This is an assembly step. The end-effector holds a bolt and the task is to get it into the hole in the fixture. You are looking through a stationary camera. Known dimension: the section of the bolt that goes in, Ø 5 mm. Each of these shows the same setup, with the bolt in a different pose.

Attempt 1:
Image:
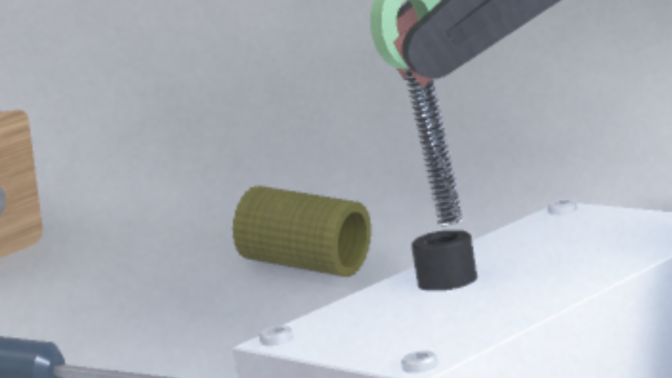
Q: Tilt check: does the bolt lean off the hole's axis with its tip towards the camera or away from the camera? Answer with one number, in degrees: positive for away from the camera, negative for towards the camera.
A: 1

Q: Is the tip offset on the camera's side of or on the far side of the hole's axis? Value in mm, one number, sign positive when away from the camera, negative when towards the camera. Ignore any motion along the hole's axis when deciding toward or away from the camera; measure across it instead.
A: 1

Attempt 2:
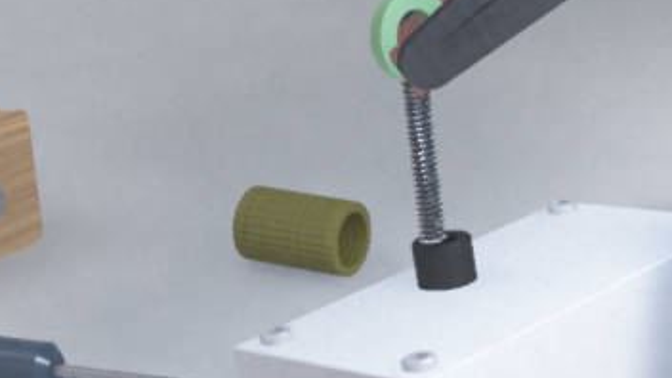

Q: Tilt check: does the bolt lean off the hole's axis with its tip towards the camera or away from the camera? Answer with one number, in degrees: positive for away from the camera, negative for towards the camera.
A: -1

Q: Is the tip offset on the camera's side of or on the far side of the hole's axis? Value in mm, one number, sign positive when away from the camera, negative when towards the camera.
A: -4

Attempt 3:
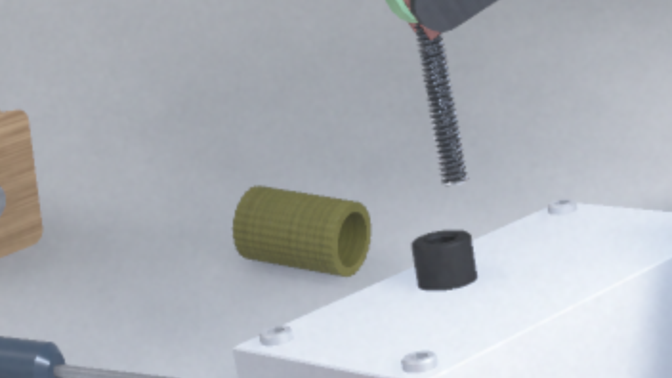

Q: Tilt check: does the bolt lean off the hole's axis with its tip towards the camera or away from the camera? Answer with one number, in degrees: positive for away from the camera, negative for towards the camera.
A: -3

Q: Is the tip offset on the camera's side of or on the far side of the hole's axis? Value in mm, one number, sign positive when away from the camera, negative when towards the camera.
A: -2

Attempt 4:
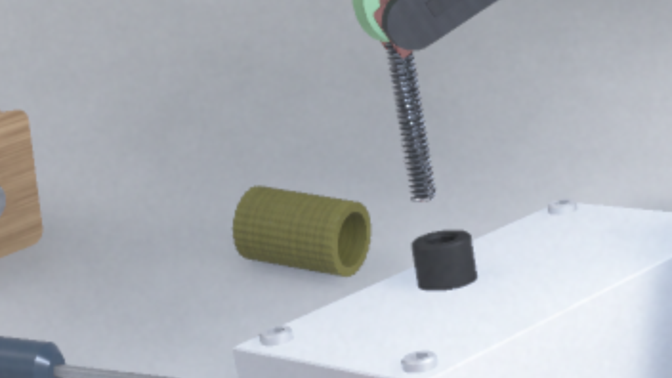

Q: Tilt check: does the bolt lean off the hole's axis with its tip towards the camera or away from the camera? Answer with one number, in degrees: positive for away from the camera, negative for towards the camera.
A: 0

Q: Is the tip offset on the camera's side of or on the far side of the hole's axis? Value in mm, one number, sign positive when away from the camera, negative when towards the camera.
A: 1

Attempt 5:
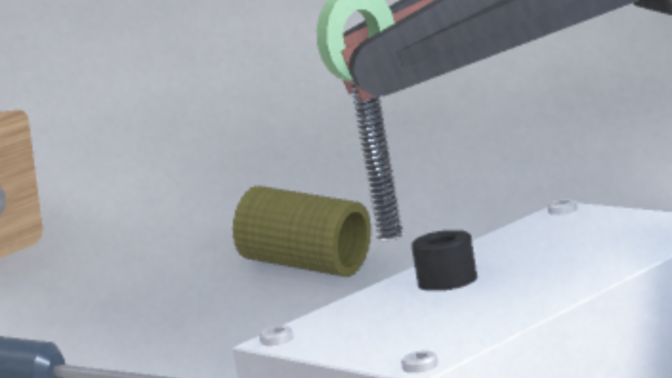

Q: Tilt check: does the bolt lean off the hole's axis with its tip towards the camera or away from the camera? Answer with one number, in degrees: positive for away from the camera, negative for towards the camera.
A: 0

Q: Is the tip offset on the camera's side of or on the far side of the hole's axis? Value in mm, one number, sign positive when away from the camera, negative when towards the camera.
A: -2

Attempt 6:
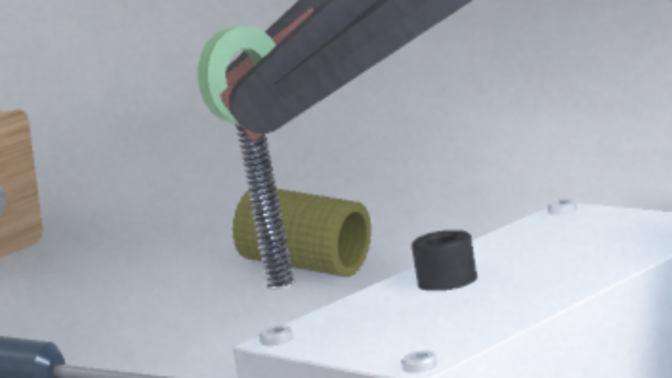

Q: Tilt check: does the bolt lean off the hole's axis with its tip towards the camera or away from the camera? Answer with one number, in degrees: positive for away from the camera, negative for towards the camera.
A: -1

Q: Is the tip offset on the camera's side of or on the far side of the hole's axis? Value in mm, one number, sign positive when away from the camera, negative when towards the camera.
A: -15

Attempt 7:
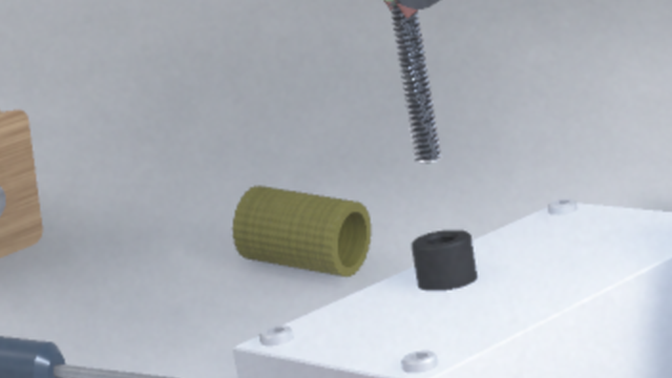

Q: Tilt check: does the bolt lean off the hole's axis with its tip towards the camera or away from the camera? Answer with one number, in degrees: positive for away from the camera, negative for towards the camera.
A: 0

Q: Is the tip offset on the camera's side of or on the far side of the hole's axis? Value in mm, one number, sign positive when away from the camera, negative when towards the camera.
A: 0

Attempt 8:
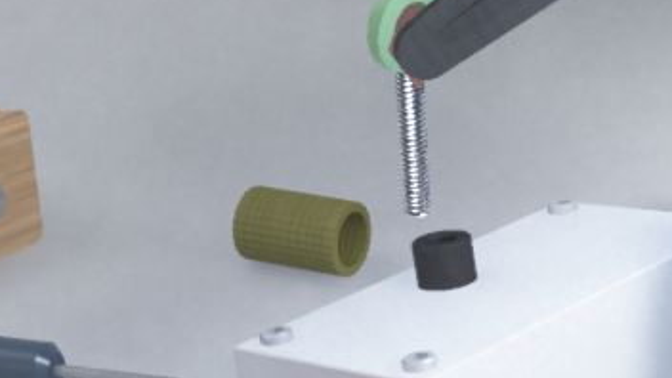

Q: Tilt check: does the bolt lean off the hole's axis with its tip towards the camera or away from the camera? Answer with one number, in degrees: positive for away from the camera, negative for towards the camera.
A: 17

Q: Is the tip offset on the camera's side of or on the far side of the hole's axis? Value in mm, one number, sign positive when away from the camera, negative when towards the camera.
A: -1
